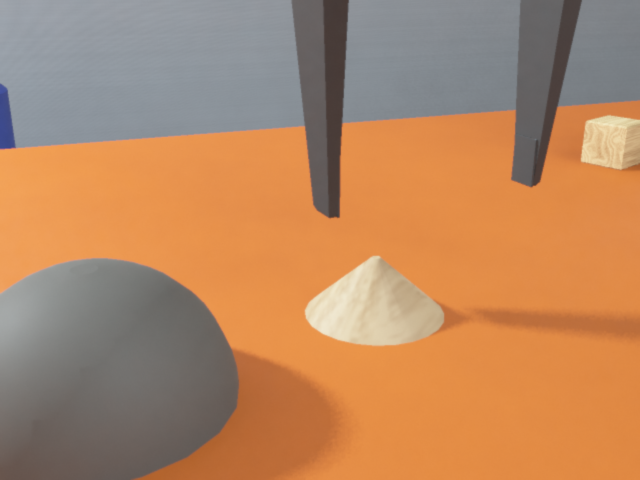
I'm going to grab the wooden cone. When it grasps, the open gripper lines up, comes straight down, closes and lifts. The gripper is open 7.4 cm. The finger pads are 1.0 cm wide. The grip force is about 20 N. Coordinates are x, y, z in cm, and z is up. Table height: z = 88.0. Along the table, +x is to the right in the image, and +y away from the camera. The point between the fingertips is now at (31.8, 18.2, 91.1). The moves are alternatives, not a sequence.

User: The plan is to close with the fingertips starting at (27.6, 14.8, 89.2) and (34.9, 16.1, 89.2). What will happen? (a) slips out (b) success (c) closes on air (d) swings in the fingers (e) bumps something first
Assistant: a

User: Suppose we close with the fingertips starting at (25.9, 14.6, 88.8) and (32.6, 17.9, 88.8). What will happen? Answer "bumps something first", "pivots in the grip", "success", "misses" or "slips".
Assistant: slips

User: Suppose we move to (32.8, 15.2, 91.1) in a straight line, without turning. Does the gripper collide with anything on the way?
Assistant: No
